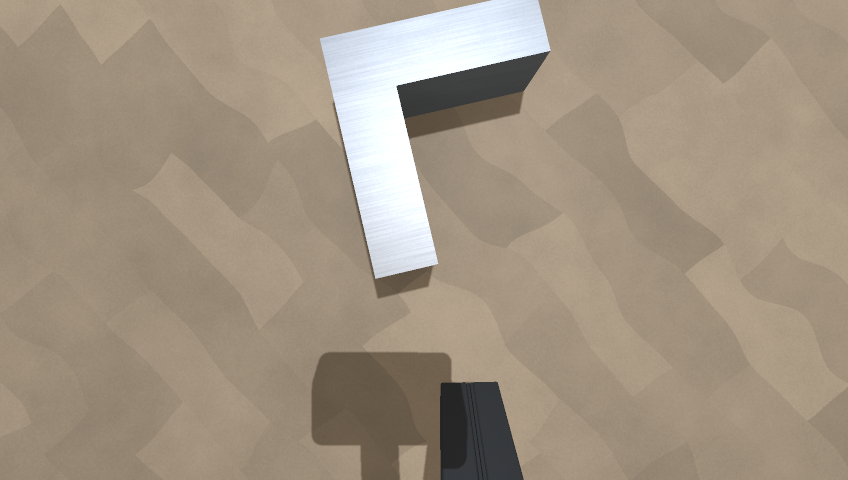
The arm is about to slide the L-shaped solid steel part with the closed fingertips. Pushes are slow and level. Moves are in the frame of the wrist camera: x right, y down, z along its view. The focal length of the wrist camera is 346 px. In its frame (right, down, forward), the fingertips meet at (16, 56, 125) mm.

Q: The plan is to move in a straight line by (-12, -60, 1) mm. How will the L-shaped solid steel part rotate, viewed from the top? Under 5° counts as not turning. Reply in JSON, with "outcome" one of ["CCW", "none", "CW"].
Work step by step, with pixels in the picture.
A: The push goes from (468, 393) to (435, 228).
In the picture, it goes mostly up.
The center of mass is at (414, 122).
The push's line passes through the center of mass.
Pushing up, through the center of mass, slides it with almost no turn.
Answer: {"outcome": "none"}
